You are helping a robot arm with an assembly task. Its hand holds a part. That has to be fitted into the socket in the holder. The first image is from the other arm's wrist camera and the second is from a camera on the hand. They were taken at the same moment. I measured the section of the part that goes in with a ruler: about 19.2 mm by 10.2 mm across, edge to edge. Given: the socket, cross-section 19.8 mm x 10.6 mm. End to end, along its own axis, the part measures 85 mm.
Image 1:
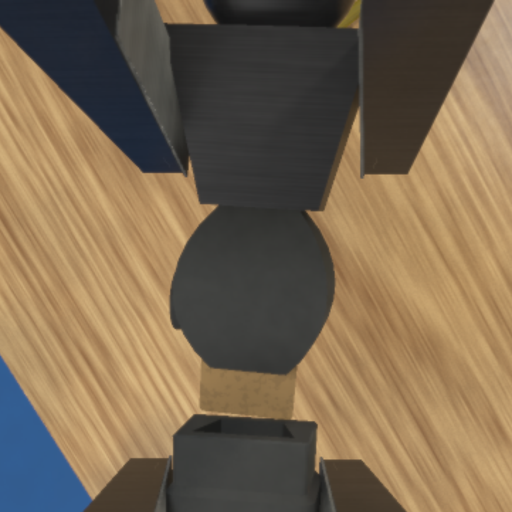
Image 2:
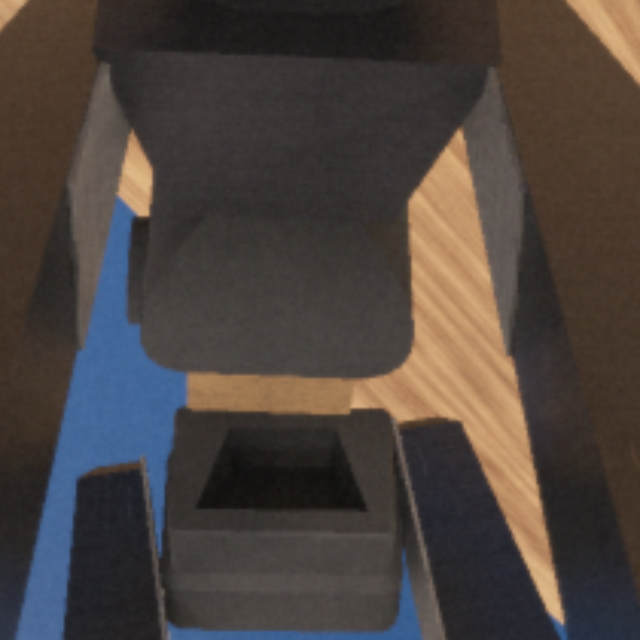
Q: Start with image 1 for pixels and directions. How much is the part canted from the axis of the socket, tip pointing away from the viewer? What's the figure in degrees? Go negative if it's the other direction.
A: 0.6
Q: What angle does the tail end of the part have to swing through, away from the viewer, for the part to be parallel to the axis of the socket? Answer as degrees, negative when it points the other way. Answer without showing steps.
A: 0.6
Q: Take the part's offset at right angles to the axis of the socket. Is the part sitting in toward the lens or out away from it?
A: out
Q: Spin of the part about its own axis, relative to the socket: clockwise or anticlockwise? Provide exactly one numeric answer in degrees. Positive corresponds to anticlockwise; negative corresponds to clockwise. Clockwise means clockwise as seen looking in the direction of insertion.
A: 0.0
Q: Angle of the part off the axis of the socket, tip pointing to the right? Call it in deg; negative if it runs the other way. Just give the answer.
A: -2.5
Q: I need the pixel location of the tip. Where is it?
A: (249, 409)
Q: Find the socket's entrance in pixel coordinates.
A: (247, 427)
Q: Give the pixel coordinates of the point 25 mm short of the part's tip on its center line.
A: (257, 285)
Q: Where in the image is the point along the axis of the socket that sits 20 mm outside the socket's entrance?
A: (249, 322)
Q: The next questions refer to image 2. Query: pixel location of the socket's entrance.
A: (282, 468)
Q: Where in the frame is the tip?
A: (269, 377)
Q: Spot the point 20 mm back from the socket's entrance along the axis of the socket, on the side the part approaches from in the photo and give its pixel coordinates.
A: (282, 375)
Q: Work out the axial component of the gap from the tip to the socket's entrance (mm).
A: 0.6
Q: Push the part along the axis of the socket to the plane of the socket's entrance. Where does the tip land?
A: (269, 379)
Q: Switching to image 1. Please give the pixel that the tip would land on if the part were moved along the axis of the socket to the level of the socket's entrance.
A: (249, 412)
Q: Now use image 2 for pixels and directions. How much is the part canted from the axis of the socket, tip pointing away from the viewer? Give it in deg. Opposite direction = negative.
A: 0.3
